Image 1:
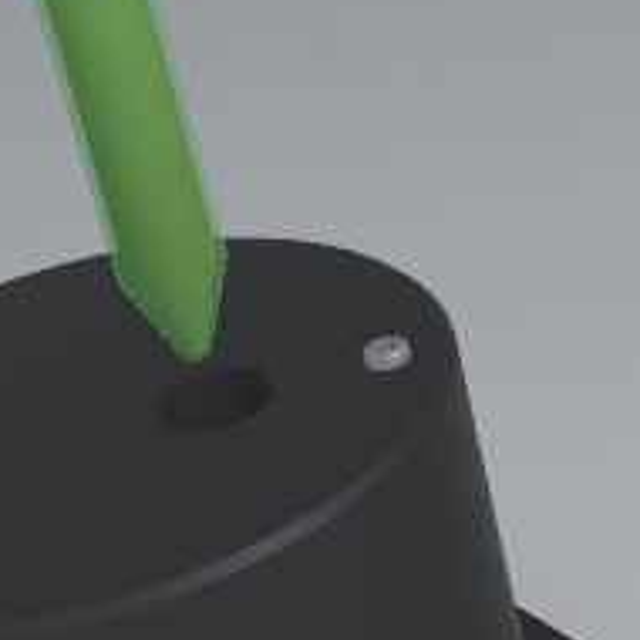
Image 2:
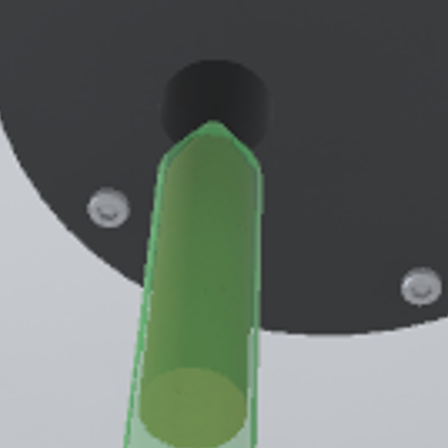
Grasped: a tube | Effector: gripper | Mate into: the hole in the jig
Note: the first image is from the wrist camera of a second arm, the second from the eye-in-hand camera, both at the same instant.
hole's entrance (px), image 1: (212, 399)
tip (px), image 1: (197, 354)
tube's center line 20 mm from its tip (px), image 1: (151, 194)
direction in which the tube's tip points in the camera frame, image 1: [0.22, 0.87, 0.43]
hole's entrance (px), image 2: (216, 110)
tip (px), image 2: (213, 132)
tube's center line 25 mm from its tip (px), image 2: (204, 248)
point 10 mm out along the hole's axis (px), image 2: (213, 152)
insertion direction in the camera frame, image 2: [0.06, -0.63, 0.78]
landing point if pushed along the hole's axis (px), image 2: (215, 107)
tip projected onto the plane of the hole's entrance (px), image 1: (210, 402)
